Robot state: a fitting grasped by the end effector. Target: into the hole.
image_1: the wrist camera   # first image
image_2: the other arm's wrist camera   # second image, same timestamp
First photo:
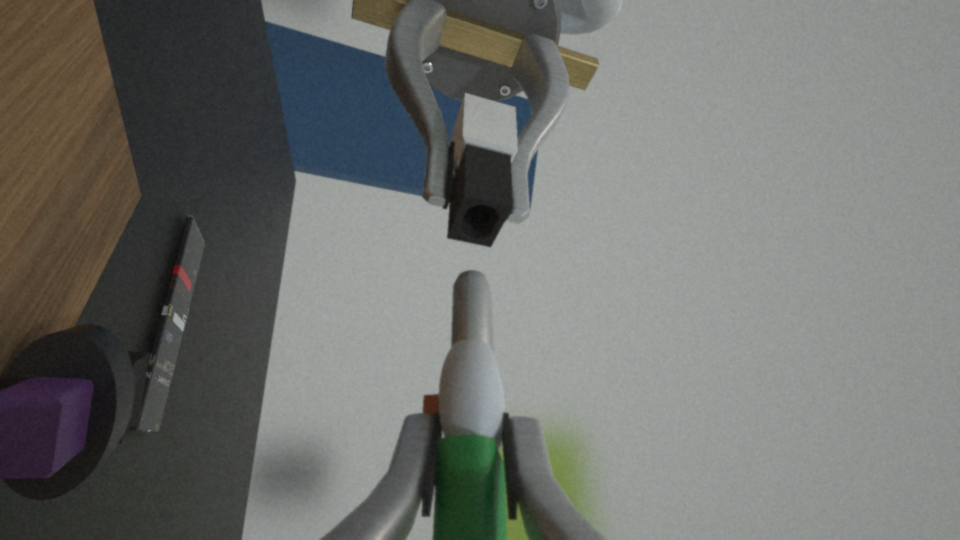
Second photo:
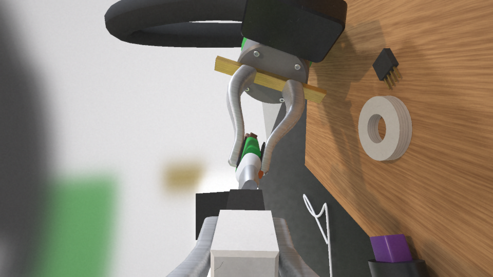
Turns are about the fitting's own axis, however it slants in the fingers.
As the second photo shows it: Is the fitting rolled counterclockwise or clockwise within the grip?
clockwise

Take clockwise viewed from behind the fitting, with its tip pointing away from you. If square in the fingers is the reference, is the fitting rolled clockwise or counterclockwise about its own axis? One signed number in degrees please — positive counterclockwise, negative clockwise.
+10

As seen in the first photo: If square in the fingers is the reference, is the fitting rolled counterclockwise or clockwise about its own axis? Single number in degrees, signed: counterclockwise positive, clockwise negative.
+10

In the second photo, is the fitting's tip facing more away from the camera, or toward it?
toward

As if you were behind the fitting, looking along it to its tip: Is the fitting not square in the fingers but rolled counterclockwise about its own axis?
yes
